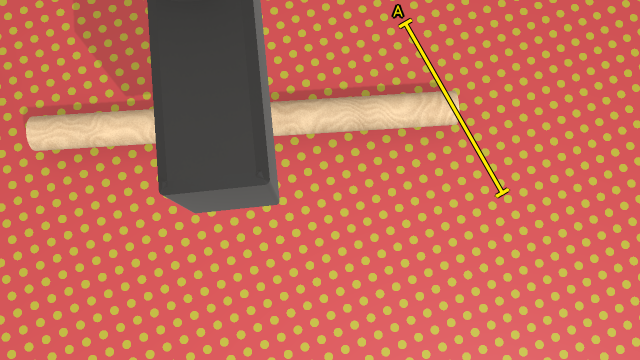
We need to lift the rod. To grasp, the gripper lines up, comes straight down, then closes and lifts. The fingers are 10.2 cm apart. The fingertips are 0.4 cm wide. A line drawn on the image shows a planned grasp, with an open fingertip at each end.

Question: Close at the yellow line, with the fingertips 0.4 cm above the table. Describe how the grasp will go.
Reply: A finger catches its edge, and pushes it aside.
